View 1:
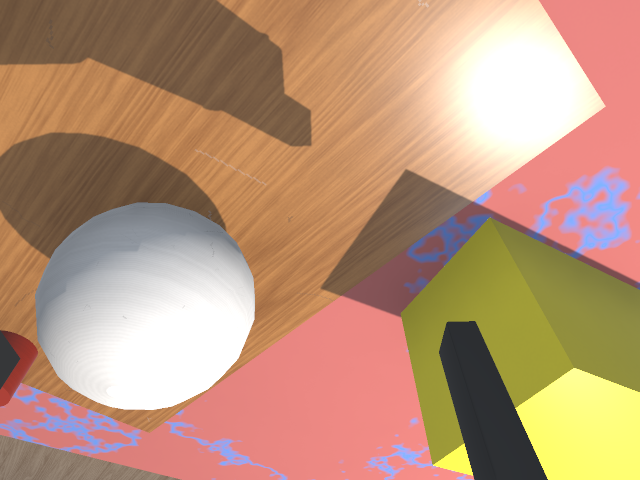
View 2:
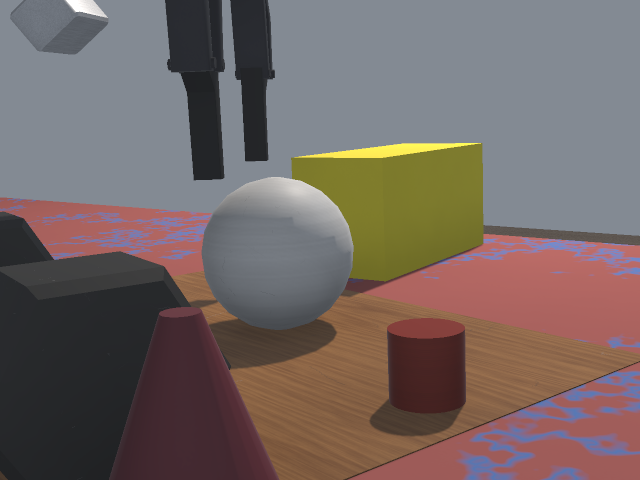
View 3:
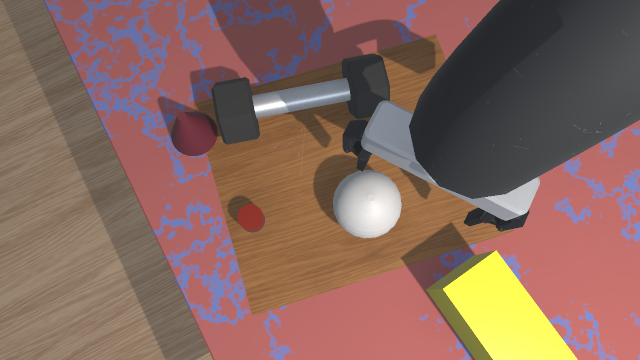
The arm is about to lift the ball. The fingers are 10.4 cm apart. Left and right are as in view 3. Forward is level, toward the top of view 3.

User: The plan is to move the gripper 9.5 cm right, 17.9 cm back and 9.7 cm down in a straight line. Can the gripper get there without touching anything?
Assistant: No.
